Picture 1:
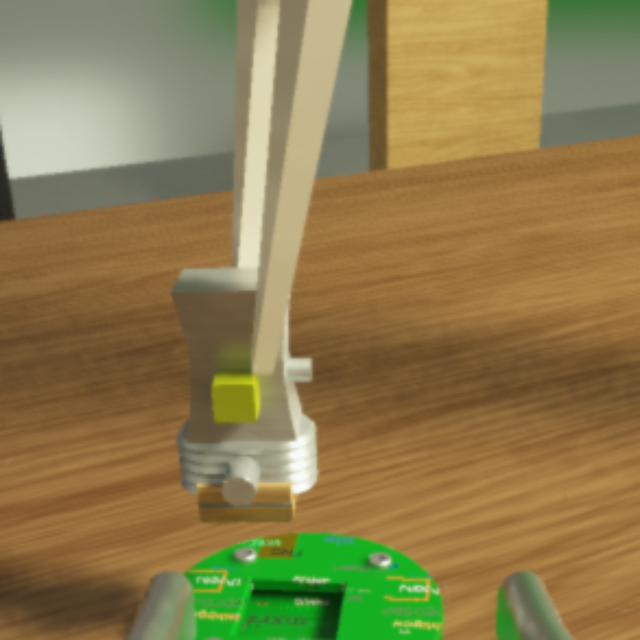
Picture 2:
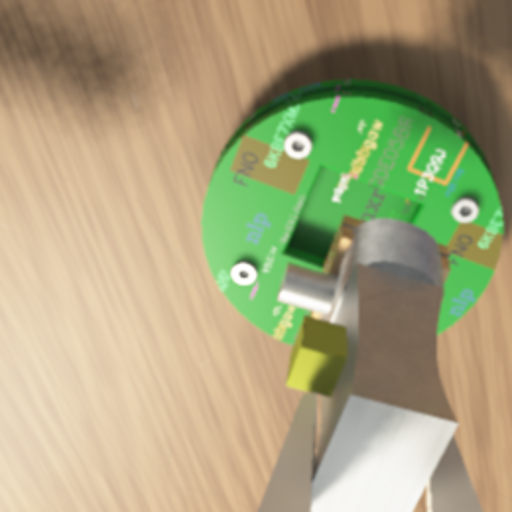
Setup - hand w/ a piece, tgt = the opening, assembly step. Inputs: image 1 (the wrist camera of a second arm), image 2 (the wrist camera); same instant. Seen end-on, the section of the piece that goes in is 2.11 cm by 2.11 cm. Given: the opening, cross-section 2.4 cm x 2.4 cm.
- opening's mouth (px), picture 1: (290, 607)
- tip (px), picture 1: (251, 500)
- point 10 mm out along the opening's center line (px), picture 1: (288, 572)
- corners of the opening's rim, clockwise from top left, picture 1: (251, 577), (345, 581), (334, 639), (232, 634)
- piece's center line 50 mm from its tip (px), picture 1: (235, 297)
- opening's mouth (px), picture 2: (351, 229)
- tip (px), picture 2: (378, 271)
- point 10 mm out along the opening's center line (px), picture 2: (351, 252)
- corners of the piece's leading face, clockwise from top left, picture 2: (345, 215), (444, 245), (408, 324), (315, 297)
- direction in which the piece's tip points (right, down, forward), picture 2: [0.01, -0.56, 0.83]
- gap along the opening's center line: 28 mm
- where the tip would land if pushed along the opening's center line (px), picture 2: (377, 203)
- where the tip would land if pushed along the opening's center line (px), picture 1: (258, 599)
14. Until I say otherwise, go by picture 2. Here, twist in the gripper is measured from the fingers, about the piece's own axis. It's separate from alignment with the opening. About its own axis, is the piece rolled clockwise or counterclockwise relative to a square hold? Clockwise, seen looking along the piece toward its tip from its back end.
clockwise
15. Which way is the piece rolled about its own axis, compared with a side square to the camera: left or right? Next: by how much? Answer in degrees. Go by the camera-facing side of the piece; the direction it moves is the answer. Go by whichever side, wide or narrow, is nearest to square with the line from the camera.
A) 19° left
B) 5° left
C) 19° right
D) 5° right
C
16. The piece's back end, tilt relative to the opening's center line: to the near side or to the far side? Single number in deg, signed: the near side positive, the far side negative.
1
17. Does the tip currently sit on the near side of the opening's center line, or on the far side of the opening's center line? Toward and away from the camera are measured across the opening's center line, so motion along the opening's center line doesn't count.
near side
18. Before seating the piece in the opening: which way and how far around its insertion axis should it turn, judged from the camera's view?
clockwise 5°
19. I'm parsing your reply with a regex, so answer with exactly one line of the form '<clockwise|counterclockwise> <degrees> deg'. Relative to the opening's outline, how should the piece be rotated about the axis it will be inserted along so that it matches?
clockwise 5 deg
